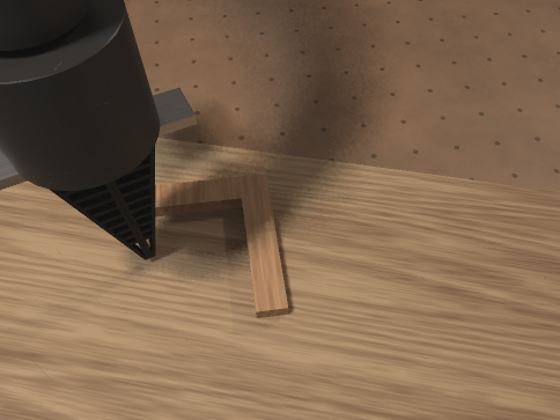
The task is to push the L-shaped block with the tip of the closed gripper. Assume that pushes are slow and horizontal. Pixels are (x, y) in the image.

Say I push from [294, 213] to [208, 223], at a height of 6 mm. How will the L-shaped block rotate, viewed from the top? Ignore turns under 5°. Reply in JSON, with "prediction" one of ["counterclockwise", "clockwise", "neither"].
{"prediction": "neither"}
